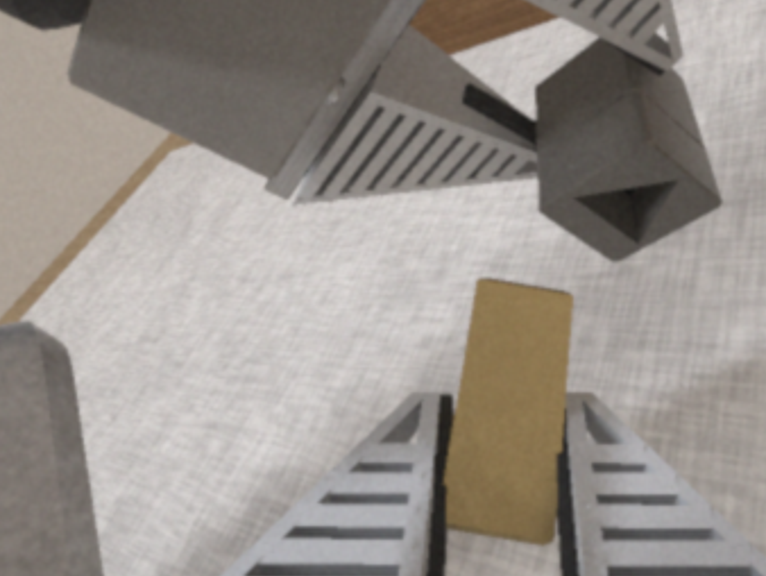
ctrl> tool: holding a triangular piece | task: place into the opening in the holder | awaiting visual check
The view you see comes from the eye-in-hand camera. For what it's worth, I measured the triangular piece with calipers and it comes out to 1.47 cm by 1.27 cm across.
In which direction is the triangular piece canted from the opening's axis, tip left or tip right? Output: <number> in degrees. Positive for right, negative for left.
9
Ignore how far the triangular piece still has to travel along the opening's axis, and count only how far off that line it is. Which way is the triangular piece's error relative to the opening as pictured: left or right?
Left
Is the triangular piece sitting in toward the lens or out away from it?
out
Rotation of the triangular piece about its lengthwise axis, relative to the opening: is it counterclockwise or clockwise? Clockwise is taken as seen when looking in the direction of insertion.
Clockwise
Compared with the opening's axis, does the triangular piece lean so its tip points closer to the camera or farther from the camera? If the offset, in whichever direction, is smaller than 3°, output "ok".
Closer
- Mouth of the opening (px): (629, 208)
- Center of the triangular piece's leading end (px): (522, 290)
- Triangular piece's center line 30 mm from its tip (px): (494, 516)
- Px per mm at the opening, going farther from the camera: 4.0
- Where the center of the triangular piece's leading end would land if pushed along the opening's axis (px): (522, 222)
